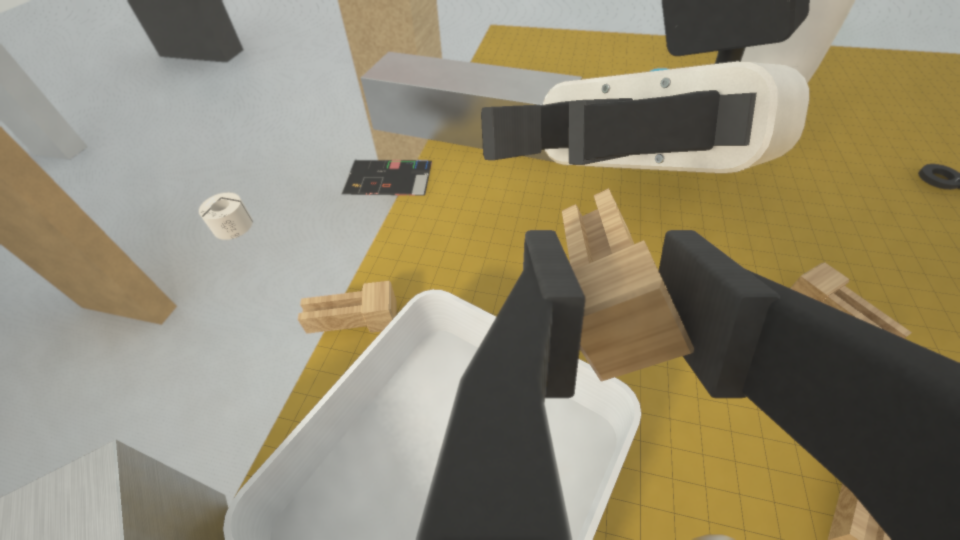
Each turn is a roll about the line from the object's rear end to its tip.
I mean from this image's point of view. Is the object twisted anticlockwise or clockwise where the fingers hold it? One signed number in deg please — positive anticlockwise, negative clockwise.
32

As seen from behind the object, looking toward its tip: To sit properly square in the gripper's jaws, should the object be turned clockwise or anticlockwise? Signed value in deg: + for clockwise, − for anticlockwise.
32

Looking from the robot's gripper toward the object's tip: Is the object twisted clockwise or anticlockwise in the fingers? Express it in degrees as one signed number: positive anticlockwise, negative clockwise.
32

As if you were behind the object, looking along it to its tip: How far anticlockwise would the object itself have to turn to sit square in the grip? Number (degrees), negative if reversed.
-32
